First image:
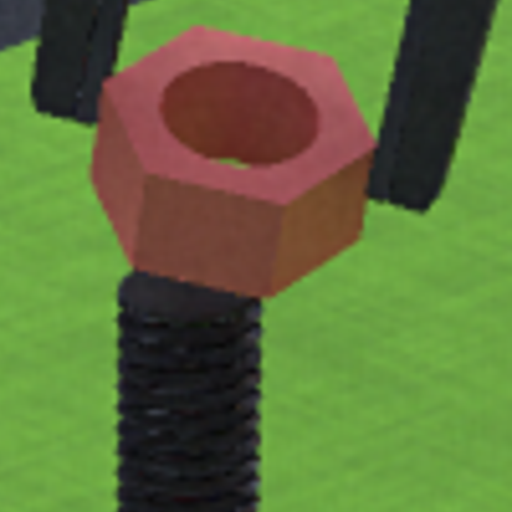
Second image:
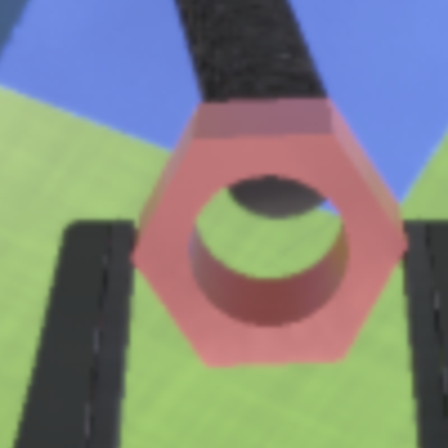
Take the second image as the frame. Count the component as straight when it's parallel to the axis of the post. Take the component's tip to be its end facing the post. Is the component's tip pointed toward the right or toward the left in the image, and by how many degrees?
Toward the right, 6°
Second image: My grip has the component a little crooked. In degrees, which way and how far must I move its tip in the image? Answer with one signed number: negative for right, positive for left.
6°
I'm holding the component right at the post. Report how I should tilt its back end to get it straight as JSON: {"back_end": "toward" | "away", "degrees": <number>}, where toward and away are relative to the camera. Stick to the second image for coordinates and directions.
{"back_end": "away", "degrees": 17}
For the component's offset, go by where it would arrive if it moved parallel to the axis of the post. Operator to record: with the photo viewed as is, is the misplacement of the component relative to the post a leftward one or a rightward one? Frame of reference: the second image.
Leftward
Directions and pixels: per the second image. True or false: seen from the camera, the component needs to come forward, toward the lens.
False
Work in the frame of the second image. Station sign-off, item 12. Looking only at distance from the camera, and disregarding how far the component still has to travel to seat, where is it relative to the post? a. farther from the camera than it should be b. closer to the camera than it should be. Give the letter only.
b
